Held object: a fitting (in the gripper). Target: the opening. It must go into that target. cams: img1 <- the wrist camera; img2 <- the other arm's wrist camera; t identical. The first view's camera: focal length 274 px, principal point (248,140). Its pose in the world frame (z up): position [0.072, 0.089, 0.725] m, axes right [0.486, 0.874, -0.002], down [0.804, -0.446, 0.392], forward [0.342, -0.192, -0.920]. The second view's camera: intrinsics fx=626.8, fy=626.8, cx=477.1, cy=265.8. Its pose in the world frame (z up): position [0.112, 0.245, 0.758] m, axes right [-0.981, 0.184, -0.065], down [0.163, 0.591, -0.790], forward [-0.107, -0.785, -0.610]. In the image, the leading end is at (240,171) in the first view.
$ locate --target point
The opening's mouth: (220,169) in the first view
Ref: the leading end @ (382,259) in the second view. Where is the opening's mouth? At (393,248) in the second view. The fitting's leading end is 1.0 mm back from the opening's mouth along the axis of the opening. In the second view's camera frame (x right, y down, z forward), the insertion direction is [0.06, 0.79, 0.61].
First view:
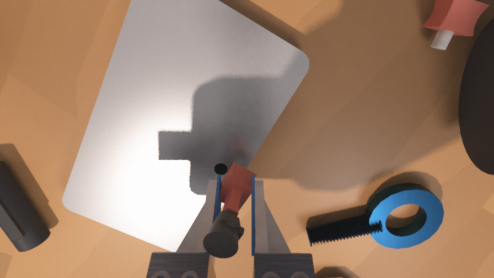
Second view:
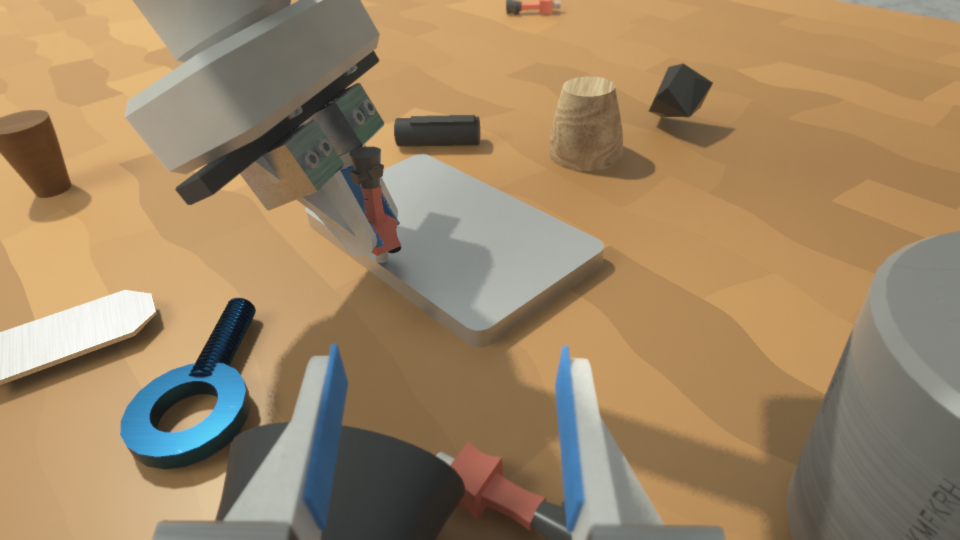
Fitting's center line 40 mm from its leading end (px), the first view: (221,242)
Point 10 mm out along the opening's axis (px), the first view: (218,181)
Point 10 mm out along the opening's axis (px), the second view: (389,226)
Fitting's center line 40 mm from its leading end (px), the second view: (365,155)
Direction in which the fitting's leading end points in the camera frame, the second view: [0.06, 0.86, 0.51]
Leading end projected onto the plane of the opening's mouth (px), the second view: (382,261)
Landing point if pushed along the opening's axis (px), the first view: (240,170)

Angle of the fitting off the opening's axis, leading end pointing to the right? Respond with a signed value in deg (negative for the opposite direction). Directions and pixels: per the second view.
-2

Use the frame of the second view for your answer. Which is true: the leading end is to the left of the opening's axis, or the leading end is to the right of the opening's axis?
Left

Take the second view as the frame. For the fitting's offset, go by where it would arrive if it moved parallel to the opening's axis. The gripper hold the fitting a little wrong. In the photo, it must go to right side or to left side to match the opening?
Right side

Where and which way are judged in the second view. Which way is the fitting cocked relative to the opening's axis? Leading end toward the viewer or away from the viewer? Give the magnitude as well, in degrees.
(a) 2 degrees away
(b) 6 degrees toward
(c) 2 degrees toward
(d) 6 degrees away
b

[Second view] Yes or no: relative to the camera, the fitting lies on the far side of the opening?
No

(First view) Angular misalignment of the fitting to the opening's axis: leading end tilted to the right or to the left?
Right

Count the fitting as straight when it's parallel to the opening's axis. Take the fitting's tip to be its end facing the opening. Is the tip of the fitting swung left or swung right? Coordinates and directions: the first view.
It's swung right.
